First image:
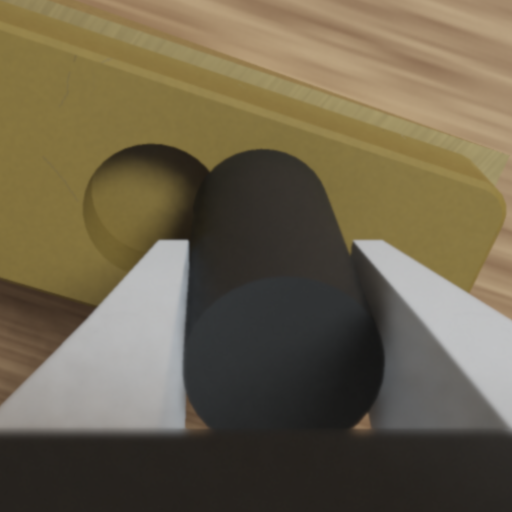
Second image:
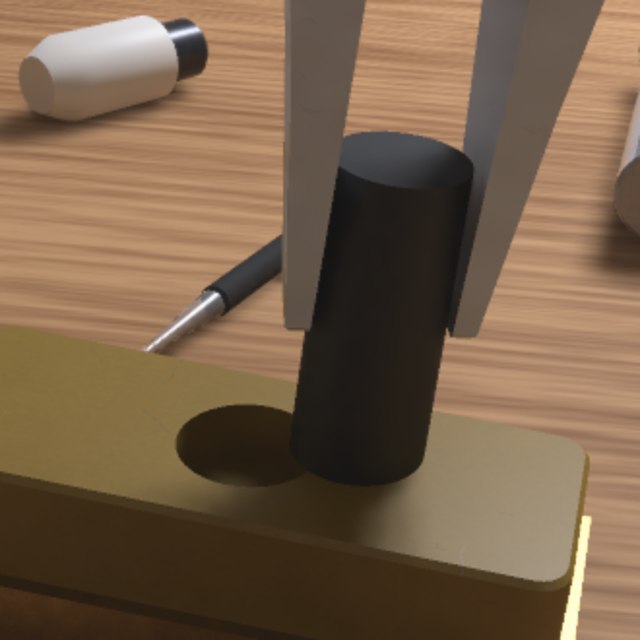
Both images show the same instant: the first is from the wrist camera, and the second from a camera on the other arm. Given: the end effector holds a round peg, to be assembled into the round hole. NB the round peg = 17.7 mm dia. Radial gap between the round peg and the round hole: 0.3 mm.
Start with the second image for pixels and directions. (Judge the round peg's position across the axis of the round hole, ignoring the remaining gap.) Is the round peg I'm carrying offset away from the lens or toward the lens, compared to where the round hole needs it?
It's offset away from the lens.
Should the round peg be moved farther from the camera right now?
No
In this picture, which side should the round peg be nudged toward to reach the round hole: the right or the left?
It should be nudged toward the left.
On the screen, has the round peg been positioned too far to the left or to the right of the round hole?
It has been positioned too far to the right.
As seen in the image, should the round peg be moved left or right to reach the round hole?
Left
